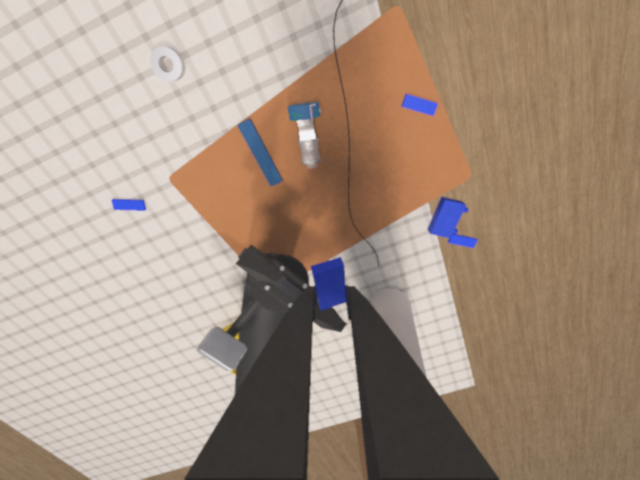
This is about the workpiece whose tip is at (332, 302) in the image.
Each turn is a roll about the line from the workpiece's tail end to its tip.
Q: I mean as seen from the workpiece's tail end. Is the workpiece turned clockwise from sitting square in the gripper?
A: no

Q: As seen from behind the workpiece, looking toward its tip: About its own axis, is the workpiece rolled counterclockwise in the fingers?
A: yes
